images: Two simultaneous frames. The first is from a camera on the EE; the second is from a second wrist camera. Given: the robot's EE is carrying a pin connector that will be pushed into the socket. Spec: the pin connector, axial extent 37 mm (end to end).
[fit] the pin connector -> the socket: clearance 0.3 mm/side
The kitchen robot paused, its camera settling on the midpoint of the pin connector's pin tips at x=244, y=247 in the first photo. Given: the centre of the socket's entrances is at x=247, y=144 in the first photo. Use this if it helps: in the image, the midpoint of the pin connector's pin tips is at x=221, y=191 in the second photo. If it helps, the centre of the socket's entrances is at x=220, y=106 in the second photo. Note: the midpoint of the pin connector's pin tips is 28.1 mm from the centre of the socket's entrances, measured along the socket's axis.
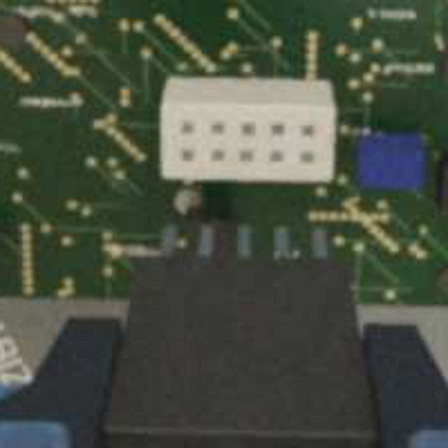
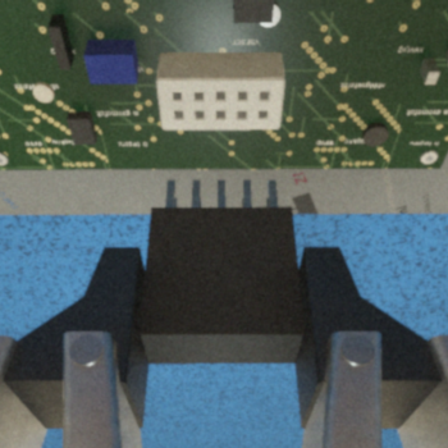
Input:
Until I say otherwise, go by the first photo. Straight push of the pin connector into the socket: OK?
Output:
Yes. It's lined up and straight, so slide it straight in.
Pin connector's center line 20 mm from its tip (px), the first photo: x=241, y=353
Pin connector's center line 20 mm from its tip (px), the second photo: x=221, y=269
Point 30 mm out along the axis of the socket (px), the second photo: x=220, y=198
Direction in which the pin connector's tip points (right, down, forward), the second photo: [0.00, -0.84, 0.54]
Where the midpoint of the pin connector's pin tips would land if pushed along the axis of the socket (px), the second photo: x=221, y=105
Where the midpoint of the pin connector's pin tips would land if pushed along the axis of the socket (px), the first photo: x=246, y=144
